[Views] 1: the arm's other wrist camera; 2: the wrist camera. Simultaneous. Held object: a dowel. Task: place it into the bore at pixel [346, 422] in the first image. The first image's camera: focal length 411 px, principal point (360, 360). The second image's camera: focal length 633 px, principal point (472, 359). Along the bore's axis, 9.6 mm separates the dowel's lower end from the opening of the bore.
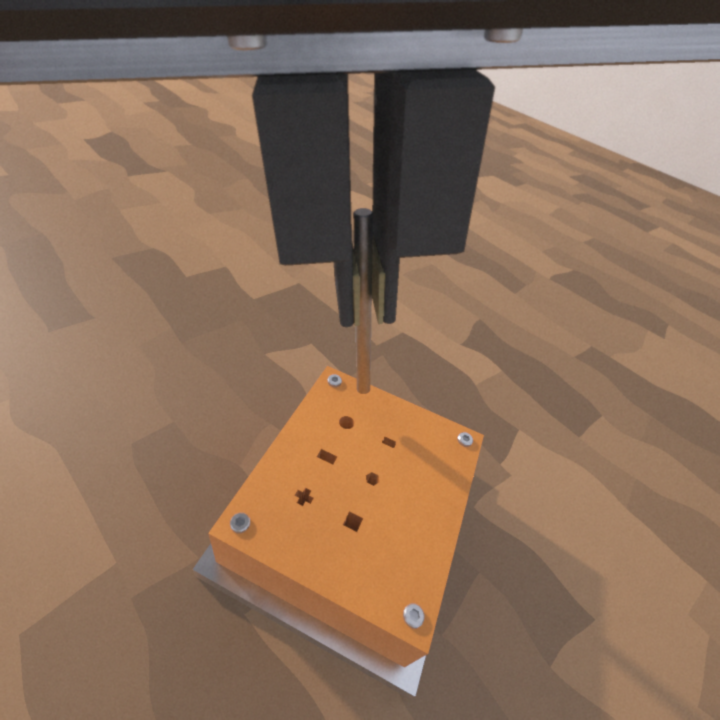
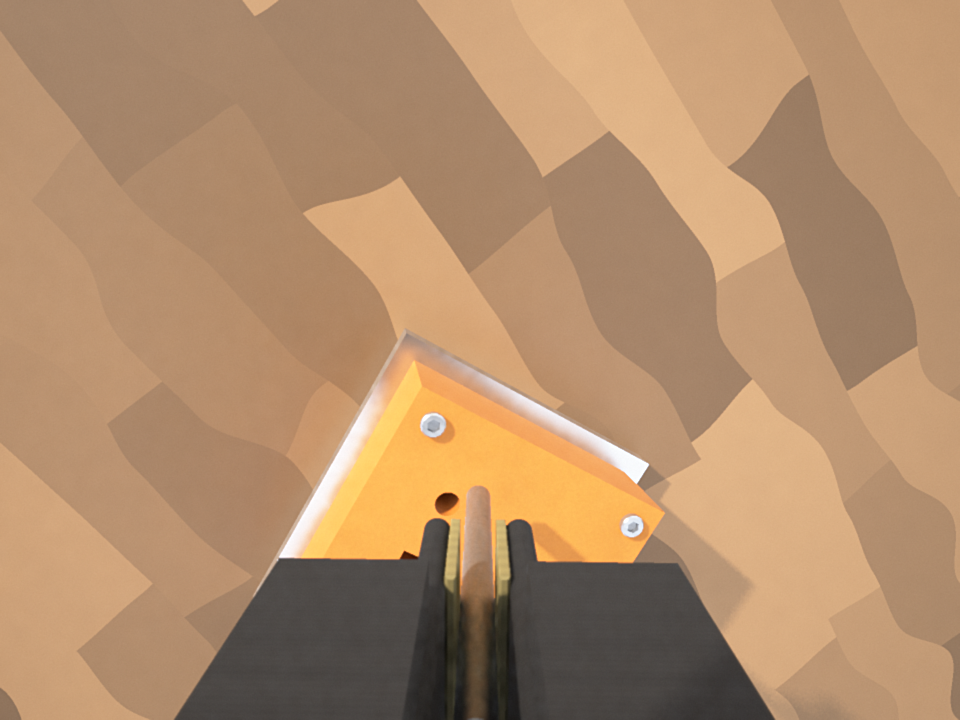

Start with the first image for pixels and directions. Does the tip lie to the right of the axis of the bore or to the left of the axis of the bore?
Right
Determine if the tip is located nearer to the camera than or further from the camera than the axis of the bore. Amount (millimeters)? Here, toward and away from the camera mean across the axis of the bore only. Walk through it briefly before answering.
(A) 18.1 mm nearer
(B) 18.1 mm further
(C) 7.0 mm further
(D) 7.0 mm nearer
The first image: tip at (363, 389), bore at (346, 422)
The second image: tip at (478, 496), bore at (447, 504)
Let g be the gap along the axis, d the offset away from the first image's camera, and s the offset to the right in the first image
s ≈ 2.5 mm
In the first image it looks 11.2 mm out along the axis: 0.58 g + 0.81 d - 0.01 s = 11.2
In the second image it looks 0.1 mm out along the axis: 0.45 g - 0.76 d + 0.46 s = 0.1
Solving: g = 9.5 mm, d = 7.0 mm
=> C
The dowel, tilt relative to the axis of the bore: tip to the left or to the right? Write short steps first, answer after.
Tip at (363, 389)
50 mm back along its center line: (363, 246)
If it were straight, that would be at (400, 252)
The difference has a component of 38.2 px to the left
At about 4.35 px/mm, that's 38.2 / 4.35 = 8.8 mm
Its tail end leans asin(8.8 / 50) = 10° that way, so its tip points to the right
=> Right
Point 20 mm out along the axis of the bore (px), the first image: (356, 382)
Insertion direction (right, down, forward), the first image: [-0.16, 0.68, 0.72]
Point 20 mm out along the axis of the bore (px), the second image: (461, 557)
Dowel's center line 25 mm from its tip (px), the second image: (477, 563)
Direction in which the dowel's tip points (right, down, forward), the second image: [0.01, -0.17, 0.98]
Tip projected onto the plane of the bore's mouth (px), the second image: (470, 474)
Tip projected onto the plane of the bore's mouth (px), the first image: (358, 407)
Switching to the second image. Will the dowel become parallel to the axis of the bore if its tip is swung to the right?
No
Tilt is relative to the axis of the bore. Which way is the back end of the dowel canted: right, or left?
It's canted left.
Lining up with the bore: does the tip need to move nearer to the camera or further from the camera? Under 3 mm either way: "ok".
Further
